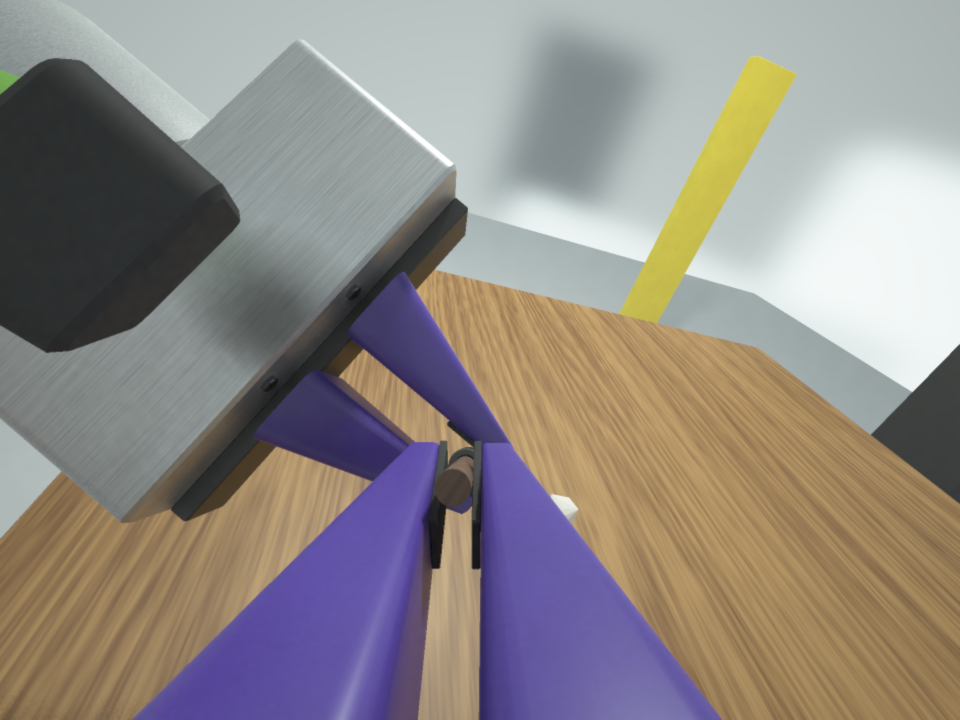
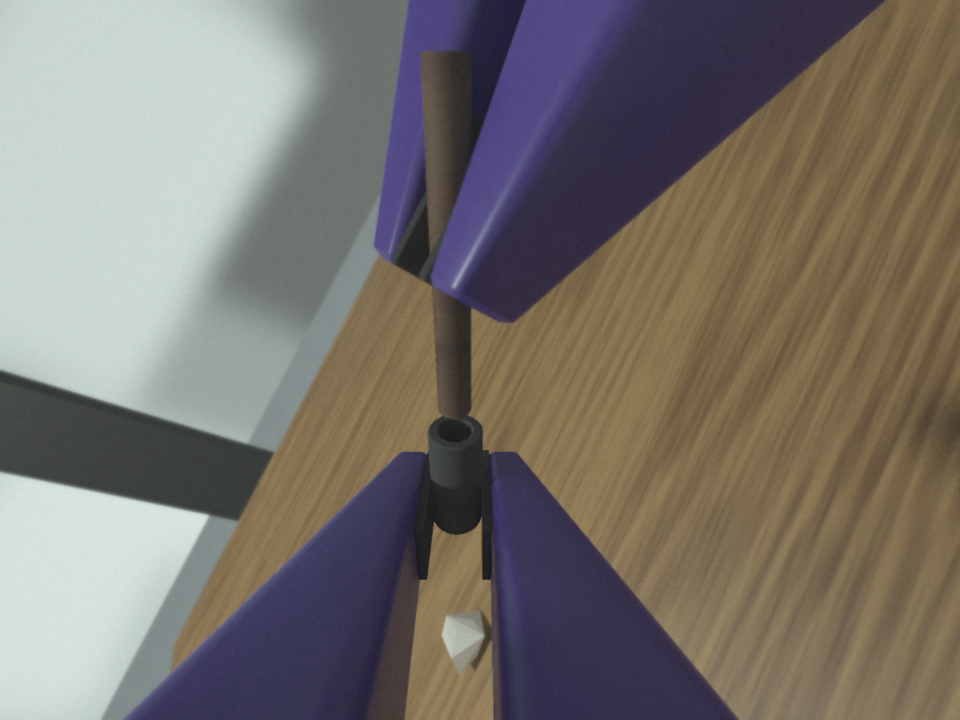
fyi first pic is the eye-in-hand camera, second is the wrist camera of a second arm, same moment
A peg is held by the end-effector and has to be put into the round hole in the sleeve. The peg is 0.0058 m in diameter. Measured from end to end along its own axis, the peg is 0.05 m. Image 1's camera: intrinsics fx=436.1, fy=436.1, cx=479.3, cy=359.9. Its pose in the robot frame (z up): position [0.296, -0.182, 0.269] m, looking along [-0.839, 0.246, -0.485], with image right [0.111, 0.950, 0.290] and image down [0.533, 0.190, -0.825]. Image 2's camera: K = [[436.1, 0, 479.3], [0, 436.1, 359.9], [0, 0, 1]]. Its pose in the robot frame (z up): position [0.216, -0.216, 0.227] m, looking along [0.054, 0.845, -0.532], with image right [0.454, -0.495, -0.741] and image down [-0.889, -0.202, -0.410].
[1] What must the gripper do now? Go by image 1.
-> It's lined up and straight, so slide it straight in.
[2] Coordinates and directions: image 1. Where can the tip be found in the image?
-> [465, 467]
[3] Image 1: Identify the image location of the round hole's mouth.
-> [465, 466]
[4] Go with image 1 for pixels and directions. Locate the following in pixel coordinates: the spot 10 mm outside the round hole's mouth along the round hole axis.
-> [464, 468]
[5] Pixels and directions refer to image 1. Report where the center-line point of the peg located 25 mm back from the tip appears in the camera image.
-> [460, 474]
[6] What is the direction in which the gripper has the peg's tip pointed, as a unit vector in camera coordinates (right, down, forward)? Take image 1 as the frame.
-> [0.01, 0.18, 0.98]
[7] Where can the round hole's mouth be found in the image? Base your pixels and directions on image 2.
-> [455, 429]
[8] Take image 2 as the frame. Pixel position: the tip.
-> [454, 408]
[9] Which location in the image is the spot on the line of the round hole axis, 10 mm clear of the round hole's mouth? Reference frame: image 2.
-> [454, 383]
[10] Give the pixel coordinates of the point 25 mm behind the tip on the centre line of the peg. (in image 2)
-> [451, 270]
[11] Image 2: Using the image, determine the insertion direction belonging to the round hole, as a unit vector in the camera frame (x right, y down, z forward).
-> [-0.01, 0.85, 0.53]
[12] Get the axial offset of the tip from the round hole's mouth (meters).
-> 0.0049
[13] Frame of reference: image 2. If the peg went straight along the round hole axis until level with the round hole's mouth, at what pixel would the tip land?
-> [455, 429]
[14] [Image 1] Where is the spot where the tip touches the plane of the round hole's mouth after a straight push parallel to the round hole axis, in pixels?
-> [465, 466]
